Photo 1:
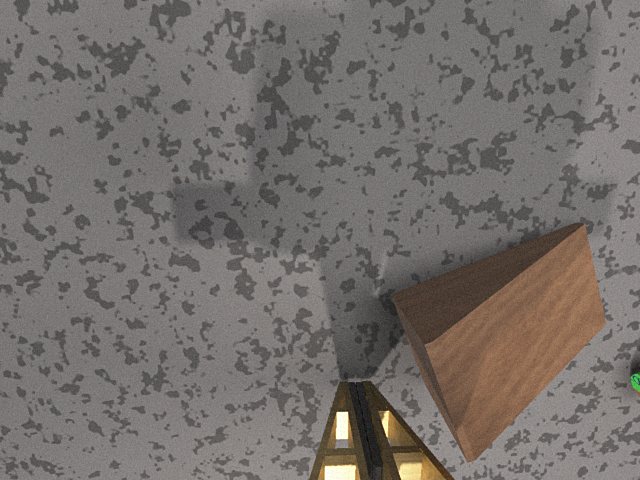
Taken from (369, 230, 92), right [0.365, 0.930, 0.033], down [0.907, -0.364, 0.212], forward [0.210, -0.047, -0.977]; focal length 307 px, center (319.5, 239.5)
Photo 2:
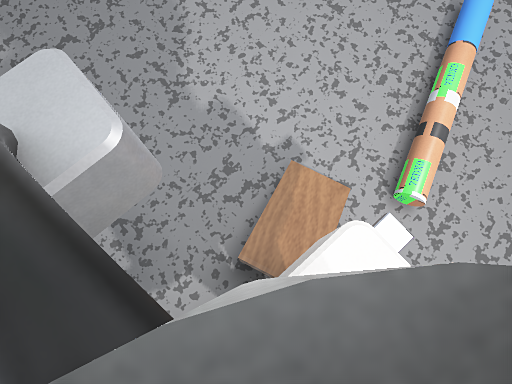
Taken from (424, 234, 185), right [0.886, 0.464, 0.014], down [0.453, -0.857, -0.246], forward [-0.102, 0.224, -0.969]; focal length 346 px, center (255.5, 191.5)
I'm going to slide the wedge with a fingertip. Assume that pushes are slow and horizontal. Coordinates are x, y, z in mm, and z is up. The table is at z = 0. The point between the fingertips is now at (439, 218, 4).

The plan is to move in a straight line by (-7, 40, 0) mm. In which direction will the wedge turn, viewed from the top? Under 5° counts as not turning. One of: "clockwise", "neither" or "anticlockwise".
neither

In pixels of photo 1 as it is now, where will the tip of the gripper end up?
(465, 327)

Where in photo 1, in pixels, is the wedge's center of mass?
(490, 332)

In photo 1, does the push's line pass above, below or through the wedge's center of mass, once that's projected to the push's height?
Through it
